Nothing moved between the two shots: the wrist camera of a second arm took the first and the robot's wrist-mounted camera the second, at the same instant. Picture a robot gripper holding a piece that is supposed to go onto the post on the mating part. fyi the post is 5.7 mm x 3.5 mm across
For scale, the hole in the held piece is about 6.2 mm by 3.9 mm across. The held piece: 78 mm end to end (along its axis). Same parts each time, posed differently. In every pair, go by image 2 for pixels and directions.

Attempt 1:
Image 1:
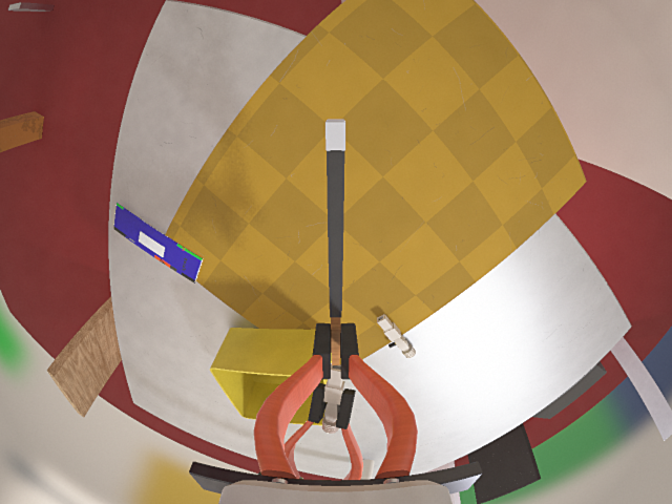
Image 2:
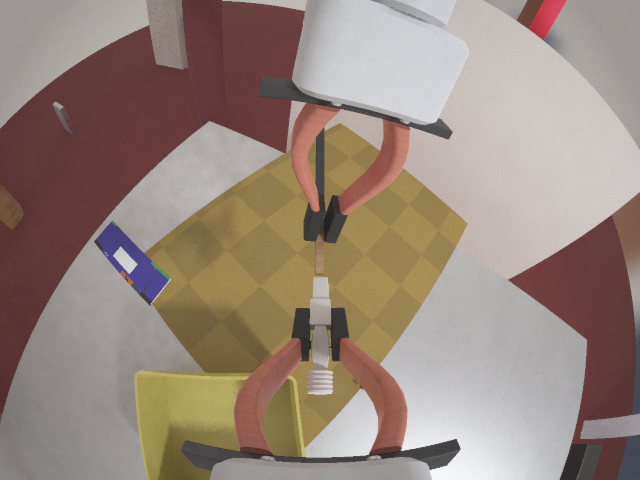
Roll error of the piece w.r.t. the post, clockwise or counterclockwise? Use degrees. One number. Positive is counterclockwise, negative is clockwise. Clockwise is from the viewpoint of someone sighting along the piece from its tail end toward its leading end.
13

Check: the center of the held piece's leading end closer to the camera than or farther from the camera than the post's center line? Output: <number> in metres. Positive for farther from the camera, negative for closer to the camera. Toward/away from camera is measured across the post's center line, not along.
-0.0007

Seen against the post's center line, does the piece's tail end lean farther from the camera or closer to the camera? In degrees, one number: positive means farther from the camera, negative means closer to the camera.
-19
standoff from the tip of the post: 0.0041 m

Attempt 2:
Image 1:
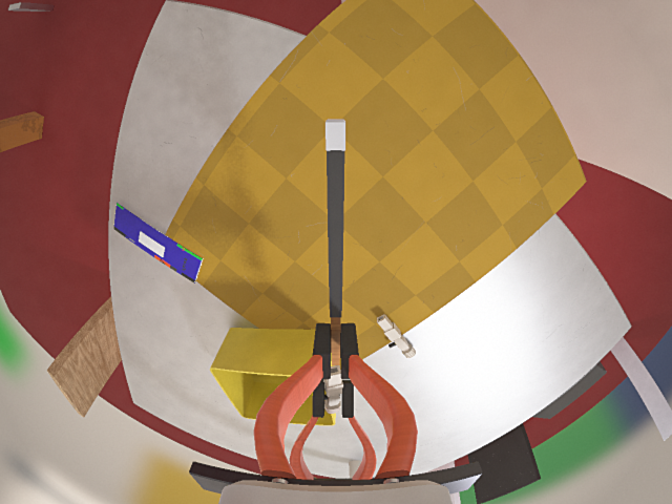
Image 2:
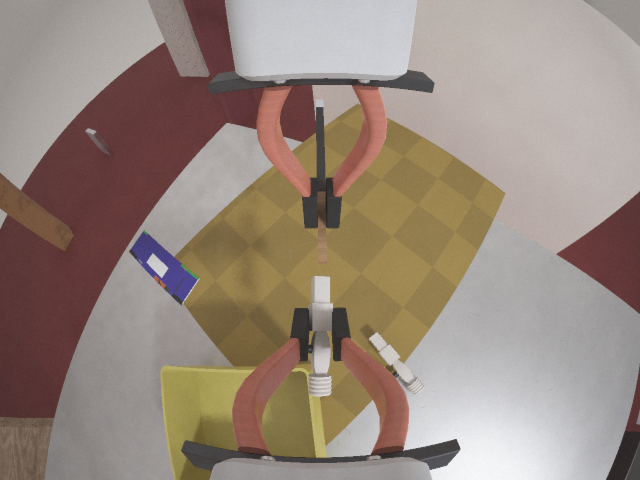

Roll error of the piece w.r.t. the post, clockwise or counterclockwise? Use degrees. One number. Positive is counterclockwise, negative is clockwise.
-16

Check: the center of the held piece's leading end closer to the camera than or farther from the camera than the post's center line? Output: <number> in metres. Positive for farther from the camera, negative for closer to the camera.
-0.0004

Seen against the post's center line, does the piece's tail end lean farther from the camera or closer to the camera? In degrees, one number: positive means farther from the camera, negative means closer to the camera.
0
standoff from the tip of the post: 0.0098 m

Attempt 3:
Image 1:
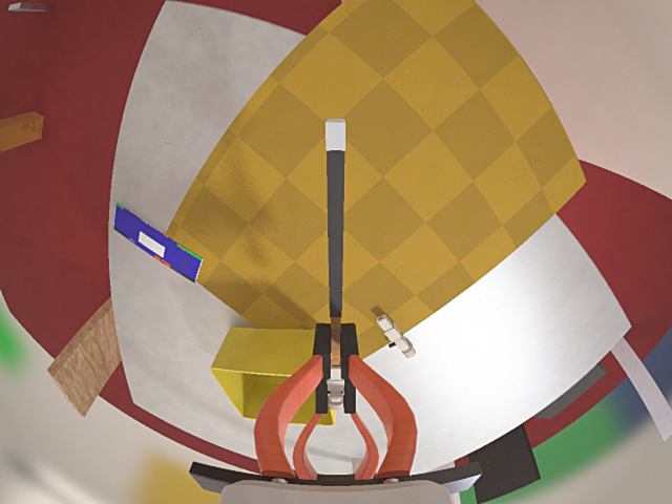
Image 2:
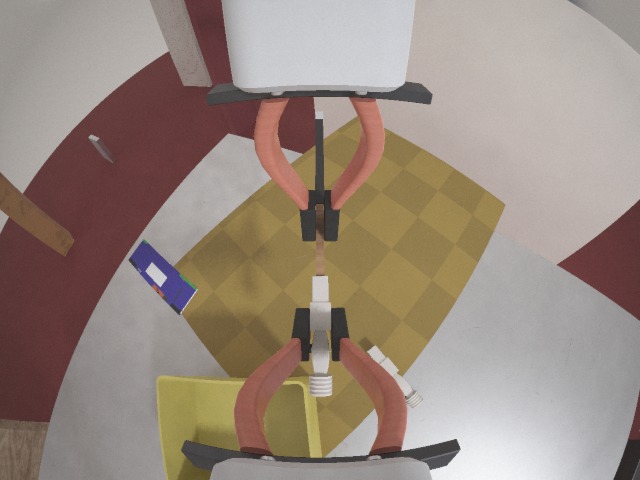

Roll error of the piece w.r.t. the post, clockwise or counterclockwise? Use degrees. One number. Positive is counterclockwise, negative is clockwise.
0

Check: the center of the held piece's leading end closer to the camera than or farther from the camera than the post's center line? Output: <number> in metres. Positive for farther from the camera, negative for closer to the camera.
0.0000

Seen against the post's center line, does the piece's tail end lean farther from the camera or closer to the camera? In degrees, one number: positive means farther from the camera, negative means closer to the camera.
0
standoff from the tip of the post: 0.0008 m

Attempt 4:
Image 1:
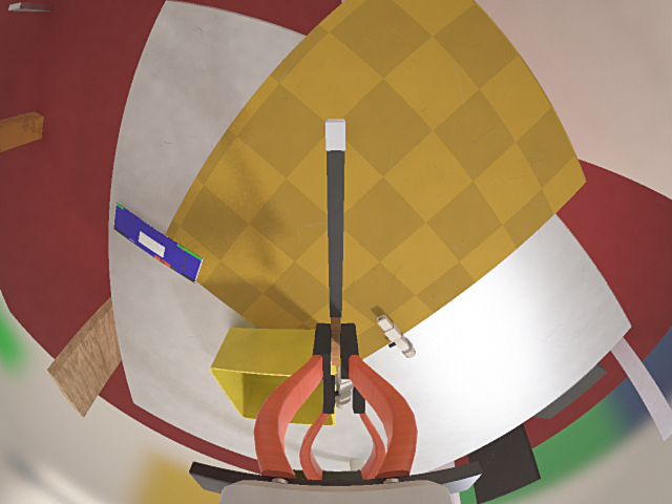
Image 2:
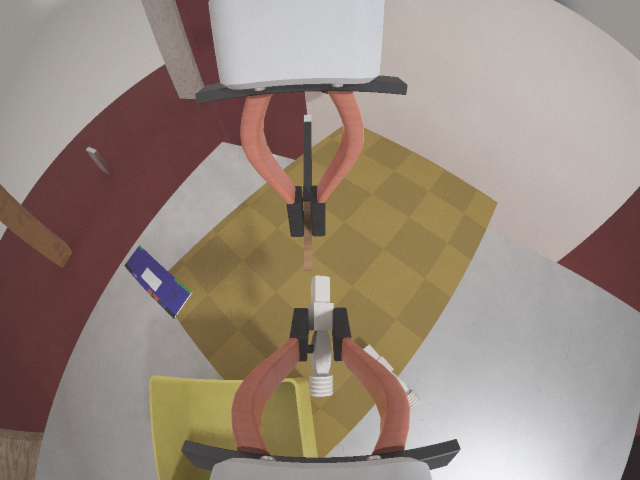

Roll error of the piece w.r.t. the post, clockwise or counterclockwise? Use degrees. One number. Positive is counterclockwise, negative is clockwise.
-22

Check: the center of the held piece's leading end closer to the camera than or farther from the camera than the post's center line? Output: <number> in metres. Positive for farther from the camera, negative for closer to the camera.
-0.0003

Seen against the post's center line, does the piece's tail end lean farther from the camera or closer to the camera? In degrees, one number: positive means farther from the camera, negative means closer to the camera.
3
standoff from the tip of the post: 0.0050 m

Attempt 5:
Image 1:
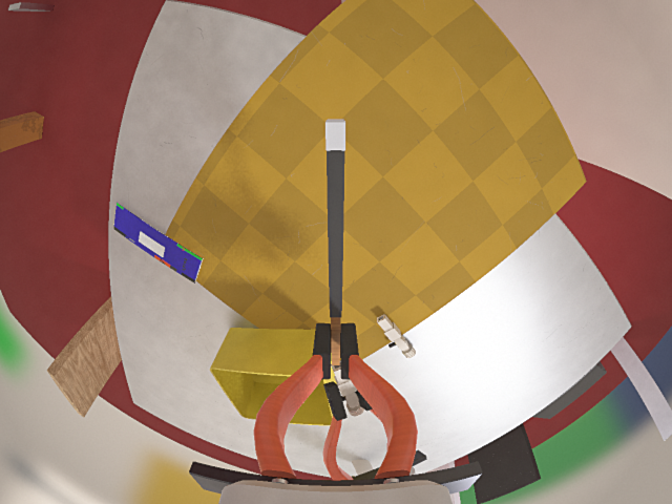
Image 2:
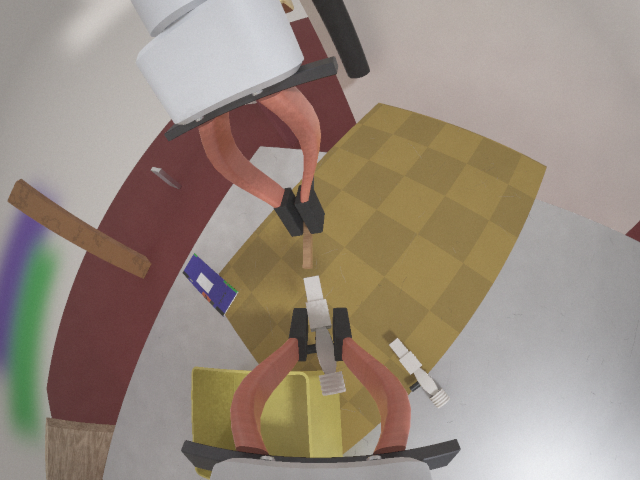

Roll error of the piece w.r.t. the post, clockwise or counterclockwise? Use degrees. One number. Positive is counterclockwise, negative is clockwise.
-19

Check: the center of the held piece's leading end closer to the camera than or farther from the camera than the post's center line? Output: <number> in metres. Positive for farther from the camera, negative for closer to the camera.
0.0016

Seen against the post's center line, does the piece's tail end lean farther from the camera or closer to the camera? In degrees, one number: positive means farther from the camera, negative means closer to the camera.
-11
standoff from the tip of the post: 0.0071 m
